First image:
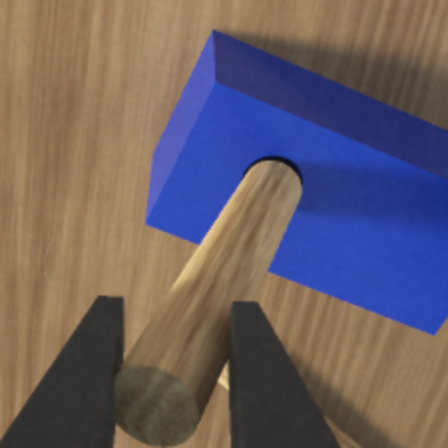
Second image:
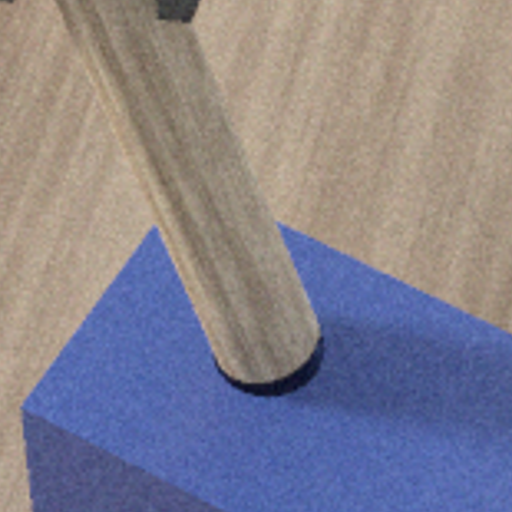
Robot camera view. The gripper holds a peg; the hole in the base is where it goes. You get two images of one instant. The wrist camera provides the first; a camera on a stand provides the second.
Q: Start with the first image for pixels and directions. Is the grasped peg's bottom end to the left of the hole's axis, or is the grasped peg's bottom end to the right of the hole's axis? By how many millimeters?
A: Left, 0.1 mm

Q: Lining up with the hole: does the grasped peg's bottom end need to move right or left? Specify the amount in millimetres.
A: Right, 0.1 mm

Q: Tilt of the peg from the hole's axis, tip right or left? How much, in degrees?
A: Right, 14.9°

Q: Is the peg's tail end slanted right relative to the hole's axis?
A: No

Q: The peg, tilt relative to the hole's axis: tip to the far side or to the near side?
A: Far side

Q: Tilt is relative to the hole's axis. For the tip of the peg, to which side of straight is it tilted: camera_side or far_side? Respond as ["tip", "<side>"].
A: ["tip", "far_side"]
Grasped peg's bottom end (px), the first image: (272, 188)
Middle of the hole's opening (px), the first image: (272, 182)
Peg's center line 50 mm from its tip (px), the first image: (194, 328)
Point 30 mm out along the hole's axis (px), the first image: (288, 275)
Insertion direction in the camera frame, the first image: [0.03, -0.46, 0.89]
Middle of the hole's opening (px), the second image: (268, 348)
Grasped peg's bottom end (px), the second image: (267, 340)
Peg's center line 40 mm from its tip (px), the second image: (150, 72)
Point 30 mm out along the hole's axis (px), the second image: (266, 179)
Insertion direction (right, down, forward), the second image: [-0.03, 0.64, 0.76]
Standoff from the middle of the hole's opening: 1.8 mm
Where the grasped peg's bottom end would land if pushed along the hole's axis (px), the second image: (267, 349)
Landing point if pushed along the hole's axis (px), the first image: (271, 183)
